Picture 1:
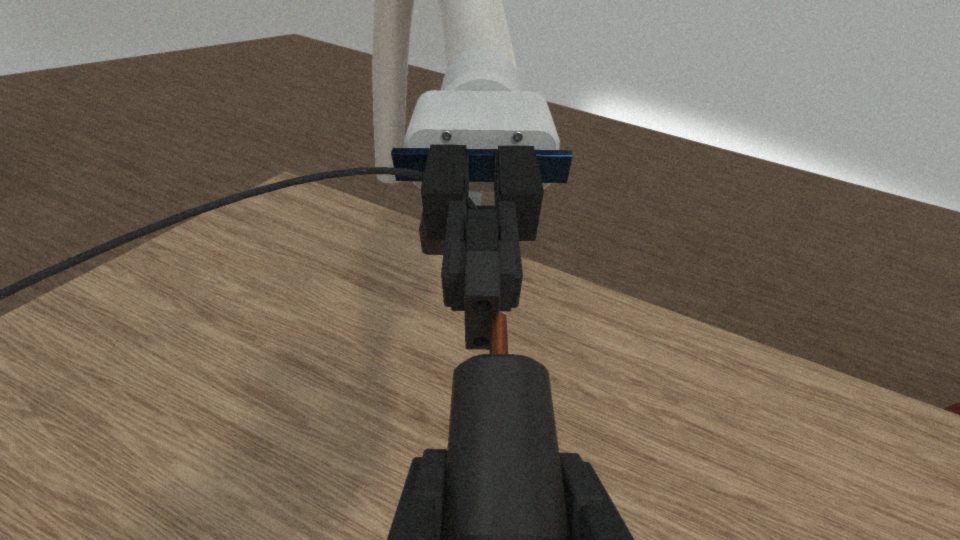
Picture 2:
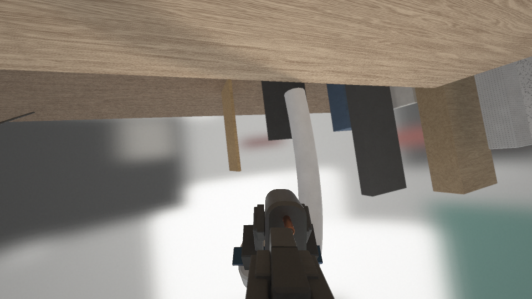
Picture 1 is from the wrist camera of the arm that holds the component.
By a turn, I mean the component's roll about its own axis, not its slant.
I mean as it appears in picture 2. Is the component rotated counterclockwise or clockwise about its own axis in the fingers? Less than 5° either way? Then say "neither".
neither
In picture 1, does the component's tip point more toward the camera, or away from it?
away
